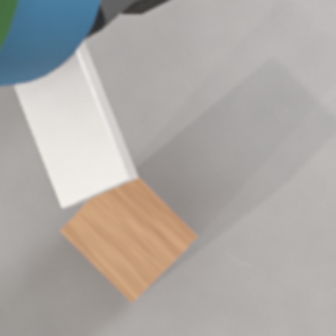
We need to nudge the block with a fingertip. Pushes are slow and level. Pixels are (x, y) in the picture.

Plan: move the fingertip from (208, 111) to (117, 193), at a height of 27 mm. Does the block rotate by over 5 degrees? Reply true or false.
true
